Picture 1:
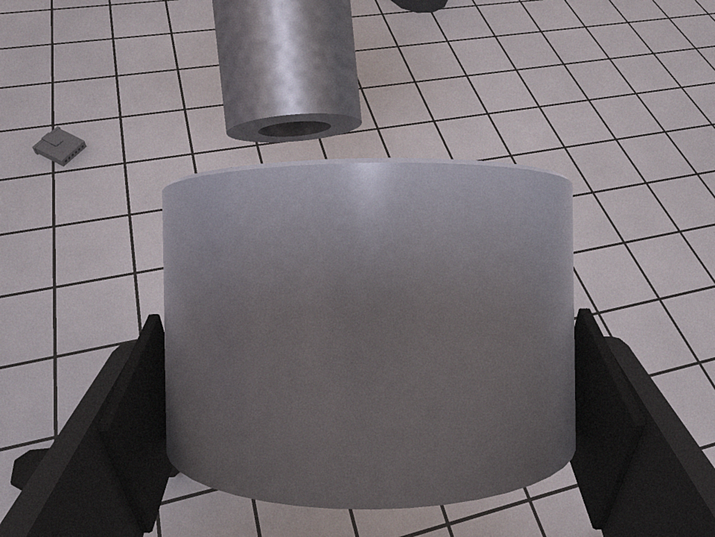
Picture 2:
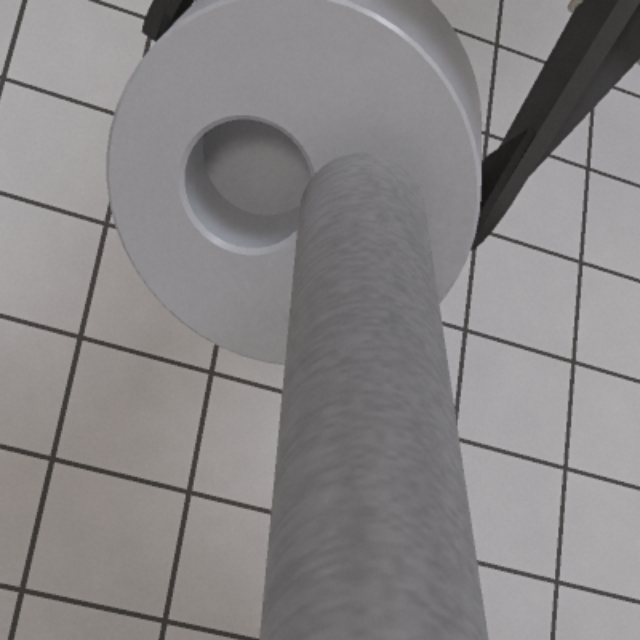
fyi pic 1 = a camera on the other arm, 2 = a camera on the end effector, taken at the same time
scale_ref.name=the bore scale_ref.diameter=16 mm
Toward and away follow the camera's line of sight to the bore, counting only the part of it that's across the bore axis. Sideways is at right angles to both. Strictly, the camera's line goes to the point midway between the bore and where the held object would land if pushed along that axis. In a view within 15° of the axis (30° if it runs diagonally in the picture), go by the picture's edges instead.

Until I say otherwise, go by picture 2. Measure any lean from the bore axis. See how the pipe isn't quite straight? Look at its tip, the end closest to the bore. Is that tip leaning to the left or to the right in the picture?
Left
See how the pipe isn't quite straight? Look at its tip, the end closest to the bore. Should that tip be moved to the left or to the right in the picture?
Right
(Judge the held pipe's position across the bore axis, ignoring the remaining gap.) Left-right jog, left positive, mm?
14.1 mm
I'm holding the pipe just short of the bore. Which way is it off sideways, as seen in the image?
Right.
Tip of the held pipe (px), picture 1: (294, 129)
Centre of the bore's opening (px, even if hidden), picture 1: (406, 194)
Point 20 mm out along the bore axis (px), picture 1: (404, 31)
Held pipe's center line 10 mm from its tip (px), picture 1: (285, 38)
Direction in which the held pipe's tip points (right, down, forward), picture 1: [0.10, 0.99, 0.05]
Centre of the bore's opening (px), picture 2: (247, 187)
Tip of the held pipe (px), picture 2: (362, 216)
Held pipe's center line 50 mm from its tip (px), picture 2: (367, 420)
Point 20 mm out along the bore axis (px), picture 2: (218, 245)
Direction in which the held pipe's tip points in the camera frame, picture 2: [0.00, -0.58, 0.81]
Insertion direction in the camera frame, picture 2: [0.09, -0.57, 0.81]
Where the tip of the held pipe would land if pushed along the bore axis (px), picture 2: (366, 198)
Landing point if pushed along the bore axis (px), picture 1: (295, 188)
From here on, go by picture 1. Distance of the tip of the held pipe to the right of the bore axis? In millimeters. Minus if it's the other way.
-13.0
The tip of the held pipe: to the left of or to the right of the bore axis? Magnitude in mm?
Left, 13.0 mm
